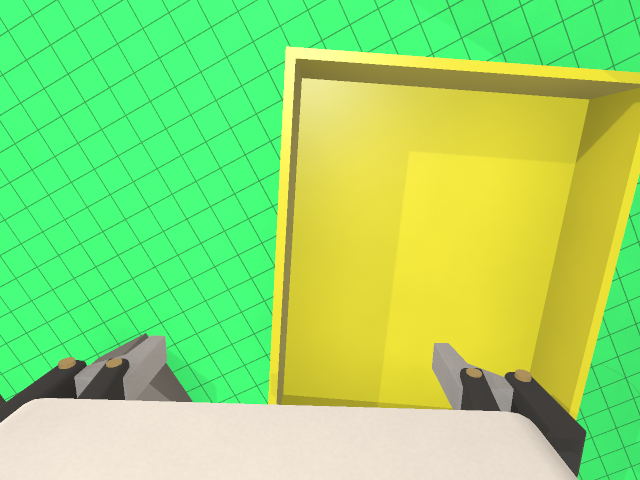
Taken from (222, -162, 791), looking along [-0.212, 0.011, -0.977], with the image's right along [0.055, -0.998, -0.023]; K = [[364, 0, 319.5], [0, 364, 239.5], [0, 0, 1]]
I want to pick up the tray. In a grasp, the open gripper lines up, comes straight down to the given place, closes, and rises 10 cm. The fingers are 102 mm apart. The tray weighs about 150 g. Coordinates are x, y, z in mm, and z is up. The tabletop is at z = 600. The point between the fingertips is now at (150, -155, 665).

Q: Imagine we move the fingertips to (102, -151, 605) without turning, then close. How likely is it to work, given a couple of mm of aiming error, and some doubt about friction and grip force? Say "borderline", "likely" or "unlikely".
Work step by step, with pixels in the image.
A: Open fingertips: (206, 372) and (385, 377)
Their height above the table: 5 mm
Way in: clear.
The fingers overlap it by 32 mm from their tips.
Width at the pads: 4 mm
Once gripped, the pads press on it head-on.
Weight: about 150 g
Center of mass: (425, 265), 101 mm horizontally from the middle of where it's gripped
The pads can hold that.
Answer: likely

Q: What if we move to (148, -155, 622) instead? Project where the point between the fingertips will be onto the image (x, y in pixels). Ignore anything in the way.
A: (304, 312)

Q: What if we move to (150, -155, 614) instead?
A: (306, 301)

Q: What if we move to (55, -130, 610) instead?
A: (256, 449)

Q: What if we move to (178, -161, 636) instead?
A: (319, 261)

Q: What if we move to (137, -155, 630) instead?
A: (303, 339)
